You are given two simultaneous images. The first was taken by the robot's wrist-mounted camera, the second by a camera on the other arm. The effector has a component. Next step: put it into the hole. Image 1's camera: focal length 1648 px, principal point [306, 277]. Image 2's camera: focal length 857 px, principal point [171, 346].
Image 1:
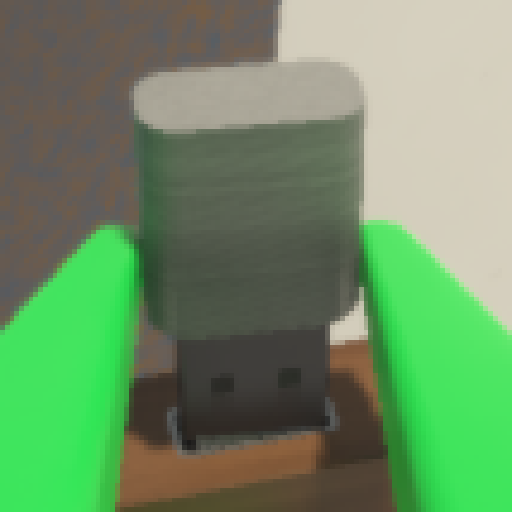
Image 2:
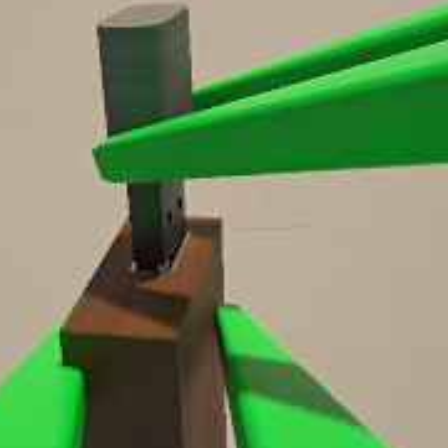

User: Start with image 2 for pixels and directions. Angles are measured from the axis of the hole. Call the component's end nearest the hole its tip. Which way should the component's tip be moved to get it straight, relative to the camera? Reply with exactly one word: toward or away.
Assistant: away
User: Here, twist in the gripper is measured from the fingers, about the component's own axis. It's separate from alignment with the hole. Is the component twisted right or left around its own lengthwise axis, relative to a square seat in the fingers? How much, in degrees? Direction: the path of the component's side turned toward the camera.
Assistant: 8 degrees right
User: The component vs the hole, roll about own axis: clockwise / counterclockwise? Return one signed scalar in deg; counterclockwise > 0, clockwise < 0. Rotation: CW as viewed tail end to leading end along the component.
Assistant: -4
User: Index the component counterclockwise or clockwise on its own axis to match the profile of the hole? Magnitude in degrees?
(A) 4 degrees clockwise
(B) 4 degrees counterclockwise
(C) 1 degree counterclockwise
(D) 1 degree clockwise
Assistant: B
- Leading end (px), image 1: [252, 415]
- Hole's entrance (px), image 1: [252, 419]
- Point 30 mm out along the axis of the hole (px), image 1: [235, 116]
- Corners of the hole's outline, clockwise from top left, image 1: [172, 412], [318, 386], [332, 426], [183, 454]
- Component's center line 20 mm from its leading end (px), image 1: [250, 218]
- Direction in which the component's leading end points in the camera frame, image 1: [-0.01, 0.79, 0.61]
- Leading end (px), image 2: [161, 247]
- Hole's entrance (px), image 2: [161, 250]
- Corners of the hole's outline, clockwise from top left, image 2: [153, 231], [187, 232], [169, 271], [133, 269]
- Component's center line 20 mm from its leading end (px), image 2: [150, 104]
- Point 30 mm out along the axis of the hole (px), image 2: [148, 27]
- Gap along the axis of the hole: 0 mm
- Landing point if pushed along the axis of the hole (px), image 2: [161, 250]
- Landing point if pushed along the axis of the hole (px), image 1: [252, 419]
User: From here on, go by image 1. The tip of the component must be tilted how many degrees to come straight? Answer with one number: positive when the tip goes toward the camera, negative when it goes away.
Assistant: -2°
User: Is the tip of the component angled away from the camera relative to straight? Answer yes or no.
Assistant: no
